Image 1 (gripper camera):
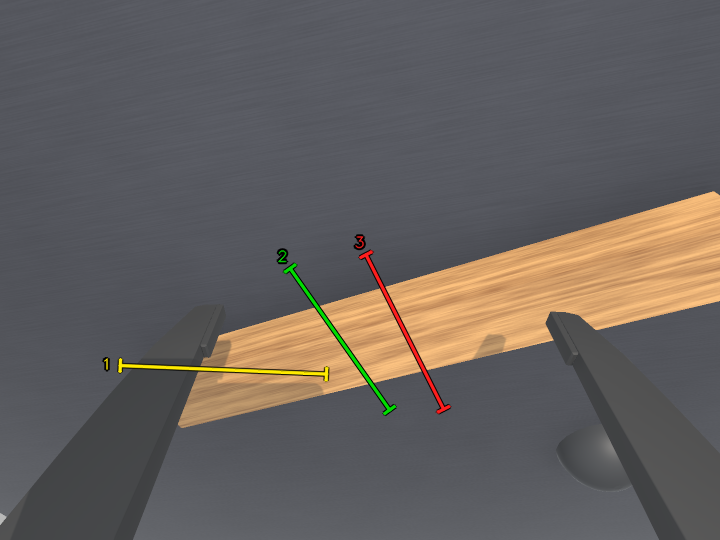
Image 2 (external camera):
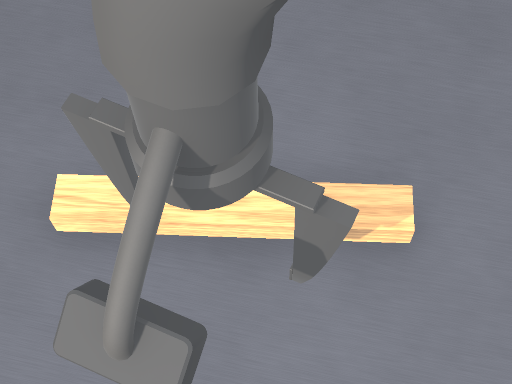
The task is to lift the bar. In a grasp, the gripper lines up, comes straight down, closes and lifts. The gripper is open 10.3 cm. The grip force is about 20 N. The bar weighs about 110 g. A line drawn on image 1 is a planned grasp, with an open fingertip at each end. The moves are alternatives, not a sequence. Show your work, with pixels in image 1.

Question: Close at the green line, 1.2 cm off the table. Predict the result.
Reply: Open fingertips: (290, 268) and (389, 409)
Way in: clear.
The fingers overlap it by 0.9 cm from their tips.
Width at the pads: 3.5 cm
Once gripped, the pads press on it head-on.
Weight: about 110 g
Center of mass: (403, 329), 2.7 cm horizontally from the middle of where it's gripped
The pads can hold that.
Answer: It's held firmly, and lifts cleanly.

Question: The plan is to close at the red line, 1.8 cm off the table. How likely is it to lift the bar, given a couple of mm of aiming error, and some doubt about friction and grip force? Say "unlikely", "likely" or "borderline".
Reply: Open fingertips: (366, 254) and (443, 409)
Way in: clear.
The fingers overlap it by 0.3 cm from their tips.
Width at the pads: 3.5 cm
Once gripped, the pads press on it head-on.
Weight: about 110 g
Center of mass: (403, 329), 0.2 cm horizontally from the middle of where it's gripped
The pads can hold that.
Answer: likely
